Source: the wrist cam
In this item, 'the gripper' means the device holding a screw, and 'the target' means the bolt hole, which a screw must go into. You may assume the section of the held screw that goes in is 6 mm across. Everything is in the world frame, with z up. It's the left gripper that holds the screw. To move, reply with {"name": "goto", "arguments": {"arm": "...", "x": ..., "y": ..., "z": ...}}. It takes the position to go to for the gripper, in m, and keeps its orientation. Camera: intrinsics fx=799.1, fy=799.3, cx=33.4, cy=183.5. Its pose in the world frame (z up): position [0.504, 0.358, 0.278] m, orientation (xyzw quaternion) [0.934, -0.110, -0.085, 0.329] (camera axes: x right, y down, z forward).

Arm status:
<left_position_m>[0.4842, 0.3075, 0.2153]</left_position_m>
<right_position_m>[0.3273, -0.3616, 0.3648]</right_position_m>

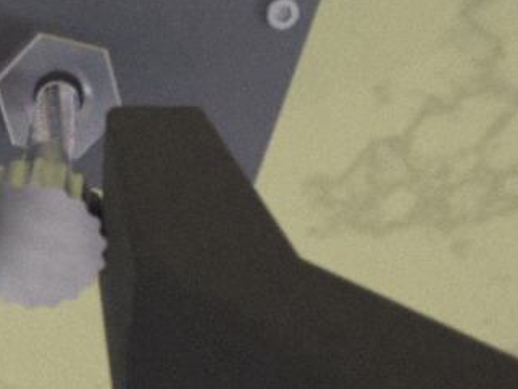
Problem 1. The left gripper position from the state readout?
[0.4842, 0.3075, 0.2153]
